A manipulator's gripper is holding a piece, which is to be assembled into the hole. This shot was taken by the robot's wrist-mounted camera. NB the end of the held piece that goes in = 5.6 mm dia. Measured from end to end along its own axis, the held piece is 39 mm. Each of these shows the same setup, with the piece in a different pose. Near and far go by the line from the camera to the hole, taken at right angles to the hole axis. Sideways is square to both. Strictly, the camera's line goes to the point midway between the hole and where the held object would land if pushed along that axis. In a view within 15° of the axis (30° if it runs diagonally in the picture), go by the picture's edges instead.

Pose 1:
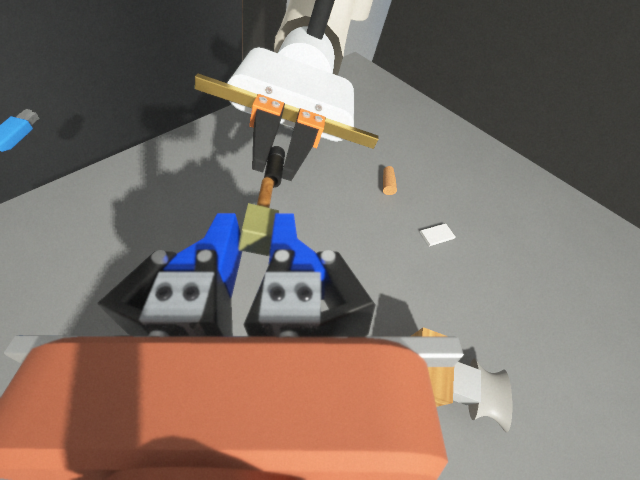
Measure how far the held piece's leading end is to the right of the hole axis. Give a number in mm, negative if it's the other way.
-2
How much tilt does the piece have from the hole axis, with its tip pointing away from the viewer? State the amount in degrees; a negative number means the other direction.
0
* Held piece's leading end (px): (267, 182)
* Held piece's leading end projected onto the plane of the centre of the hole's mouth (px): (270, 168)
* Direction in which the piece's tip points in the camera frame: [0.01, -0.73, 0.68]

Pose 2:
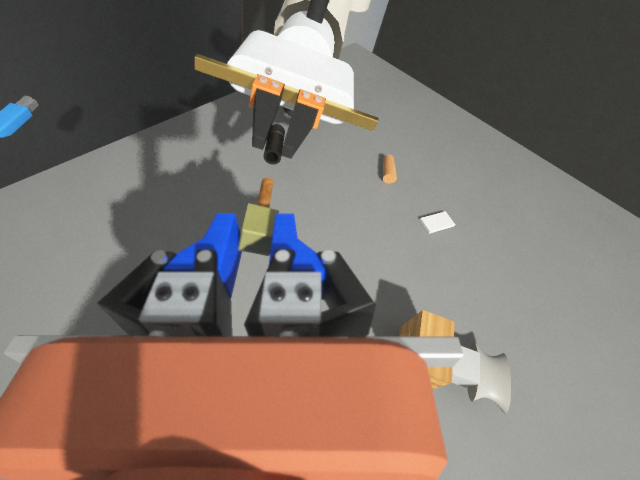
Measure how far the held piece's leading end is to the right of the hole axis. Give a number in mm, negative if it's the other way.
0
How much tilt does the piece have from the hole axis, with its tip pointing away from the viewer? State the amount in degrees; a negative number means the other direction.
0
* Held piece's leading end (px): (267, 182)
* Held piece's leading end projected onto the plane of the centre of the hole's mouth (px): (272, 157)
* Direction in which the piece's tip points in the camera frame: [0.01, -0.74, 0.67]

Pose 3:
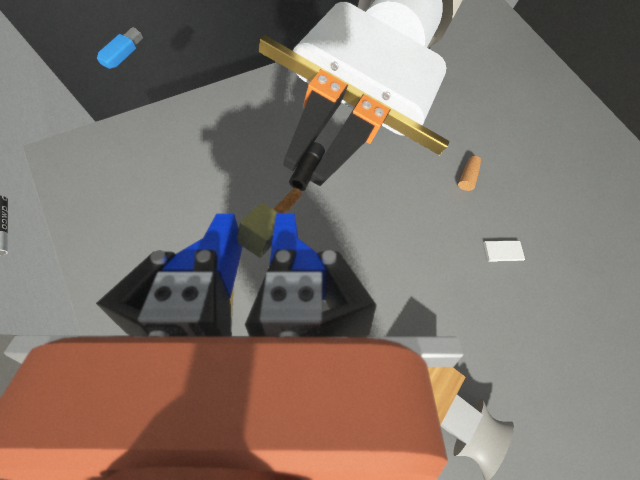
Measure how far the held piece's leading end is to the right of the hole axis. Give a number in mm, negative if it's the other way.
+2
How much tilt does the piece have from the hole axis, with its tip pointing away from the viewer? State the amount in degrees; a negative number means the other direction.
+16
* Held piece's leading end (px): (296, 193)
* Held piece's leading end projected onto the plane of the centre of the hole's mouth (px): (300, 185)
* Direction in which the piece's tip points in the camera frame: [0.41, -0.57, 0.71]

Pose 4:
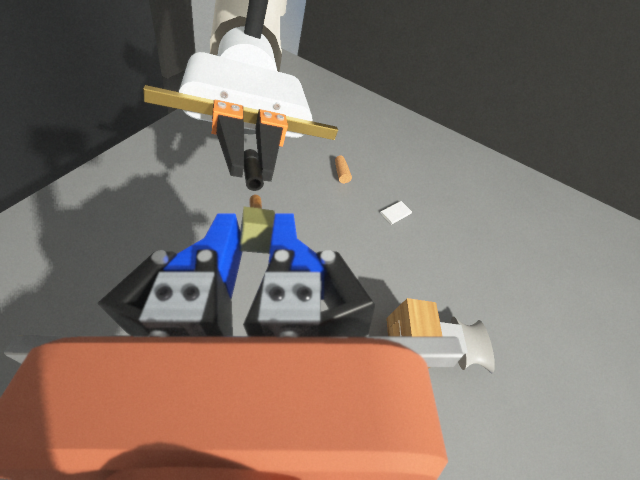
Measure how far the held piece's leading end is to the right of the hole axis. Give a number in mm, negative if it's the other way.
-1
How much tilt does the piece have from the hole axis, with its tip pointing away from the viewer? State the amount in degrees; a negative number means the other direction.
+18
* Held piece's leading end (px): (255, 199)
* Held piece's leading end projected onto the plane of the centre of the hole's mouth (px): (252, 184)
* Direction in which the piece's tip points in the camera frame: [-0.20, -0.49, 0.85]

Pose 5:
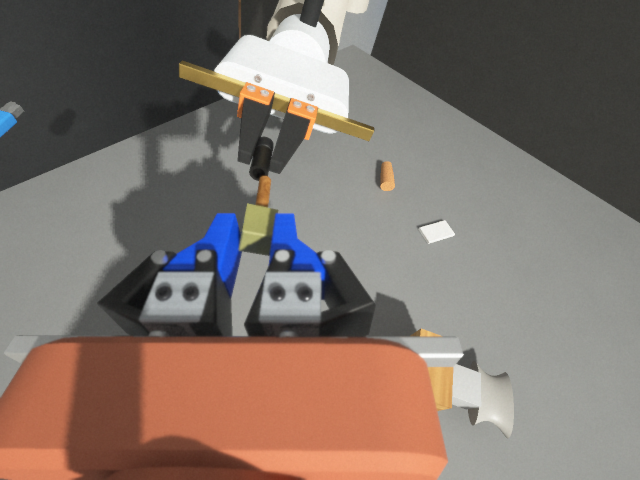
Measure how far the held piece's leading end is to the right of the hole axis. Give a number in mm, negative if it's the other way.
+4
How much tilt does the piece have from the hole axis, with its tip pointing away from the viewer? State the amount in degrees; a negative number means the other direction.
-1
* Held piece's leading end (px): (265, 180)
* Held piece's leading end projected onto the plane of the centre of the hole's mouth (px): (266, 174)
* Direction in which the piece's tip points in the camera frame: [-0.02, -0.76, 0.65]

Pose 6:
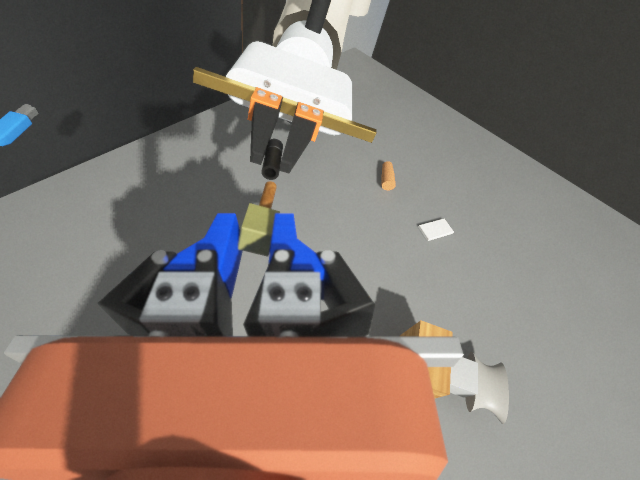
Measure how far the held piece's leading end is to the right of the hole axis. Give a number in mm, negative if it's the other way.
+1
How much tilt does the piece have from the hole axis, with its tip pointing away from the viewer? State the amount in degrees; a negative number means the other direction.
+4
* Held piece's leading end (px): (270, 186)
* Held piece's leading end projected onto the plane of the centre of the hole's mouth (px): (274, 167)
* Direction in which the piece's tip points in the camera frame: [0.05, -0.68, 0.73]
